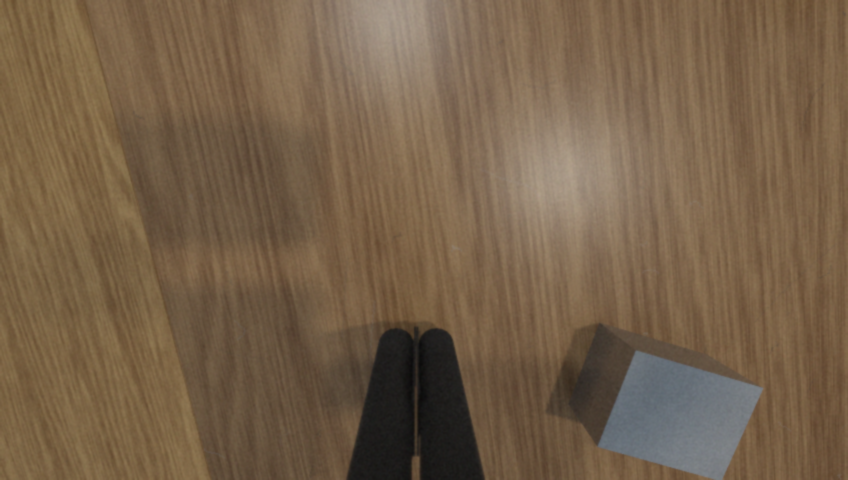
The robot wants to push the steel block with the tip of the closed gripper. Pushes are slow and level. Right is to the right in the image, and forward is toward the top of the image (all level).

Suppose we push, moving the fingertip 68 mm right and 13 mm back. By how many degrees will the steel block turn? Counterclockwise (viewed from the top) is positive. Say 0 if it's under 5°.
0
